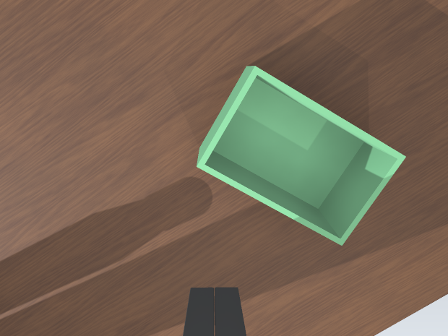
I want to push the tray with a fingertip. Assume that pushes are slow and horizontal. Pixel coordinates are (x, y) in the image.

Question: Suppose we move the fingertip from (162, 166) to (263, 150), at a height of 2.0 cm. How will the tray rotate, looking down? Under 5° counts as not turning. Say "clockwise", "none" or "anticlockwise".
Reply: clockwise
